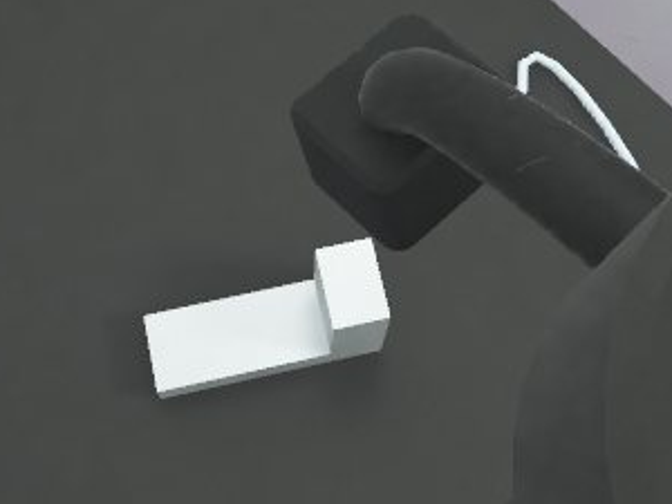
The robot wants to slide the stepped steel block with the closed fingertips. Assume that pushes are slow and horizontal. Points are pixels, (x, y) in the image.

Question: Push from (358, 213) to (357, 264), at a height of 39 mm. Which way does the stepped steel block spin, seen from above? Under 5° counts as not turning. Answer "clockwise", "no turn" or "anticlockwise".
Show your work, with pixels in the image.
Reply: In the image, it goes mostly down.
The center of mass is at (297, 319). Projected to the push's height, it's at (297, 308).
The push's line passes right of the center of mass.
Pushing down, right of the center of mass, turns it clockwise.
Answer: clockwise
